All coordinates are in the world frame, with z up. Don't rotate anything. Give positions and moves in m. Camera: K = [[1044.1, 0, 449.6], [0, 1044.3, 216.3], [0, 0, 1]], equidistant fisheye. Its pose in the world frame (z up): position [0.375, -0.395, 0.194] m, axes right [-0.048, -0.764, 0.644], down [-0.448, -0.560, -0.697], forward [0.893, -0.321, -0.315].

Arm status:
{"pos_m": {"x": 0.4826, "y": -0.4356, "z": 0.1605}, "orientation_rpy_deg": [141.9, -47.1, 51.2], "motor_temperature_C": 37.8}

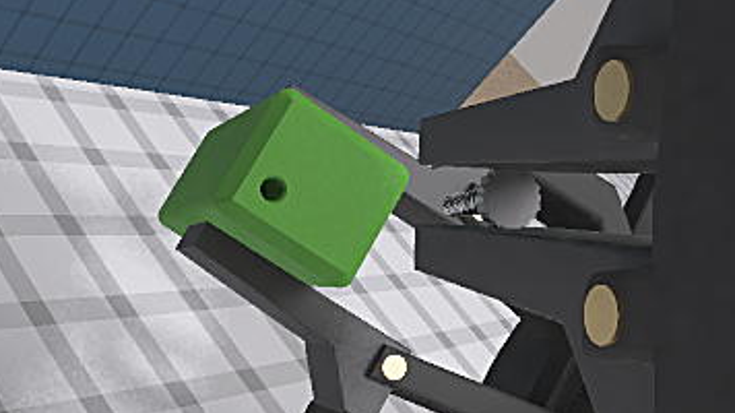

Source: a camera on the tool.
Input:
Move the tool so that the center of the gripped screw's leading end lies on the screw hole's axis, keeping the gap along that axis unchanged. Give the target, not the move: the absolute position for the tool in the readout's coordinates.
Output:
{"x": 0.4811, "y": -0.4235, "z": 0.1588}
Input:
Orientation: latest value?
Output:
[141.9, -47.1, 51.2]
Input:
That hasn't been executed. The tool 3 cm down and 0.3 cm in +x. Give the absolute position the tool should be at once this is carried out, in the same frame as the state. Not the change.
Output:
{"x": 0.4856, "y": -0.4356, "z": 0.1305}
